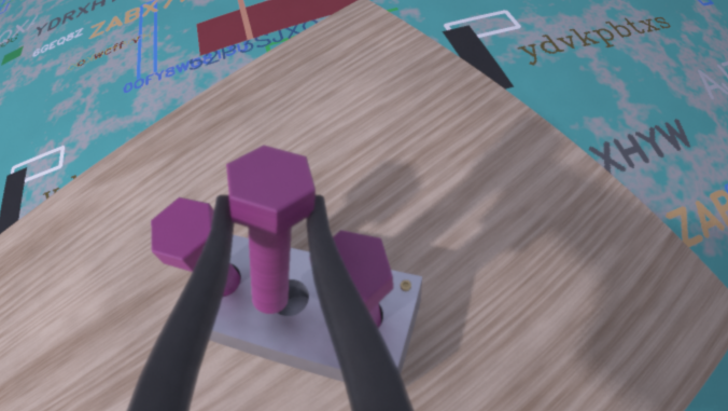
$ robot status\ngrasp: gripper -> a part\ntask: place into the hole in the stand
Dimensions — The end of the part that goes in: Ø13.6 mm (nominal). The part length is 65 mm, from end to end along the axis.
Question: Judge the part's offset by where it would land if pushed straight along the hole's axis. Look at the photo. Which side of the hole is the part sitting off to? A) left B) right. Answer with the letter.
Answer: A
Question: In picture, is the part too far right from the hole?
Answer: No
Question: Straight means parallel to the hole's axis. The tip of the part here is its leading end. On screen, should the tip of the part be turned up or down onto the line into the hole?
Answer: up
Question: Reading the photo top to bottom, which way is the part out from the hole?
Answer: Toward the bottom
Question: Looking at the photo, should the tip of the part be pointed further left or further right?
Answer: It should be pointed further right.
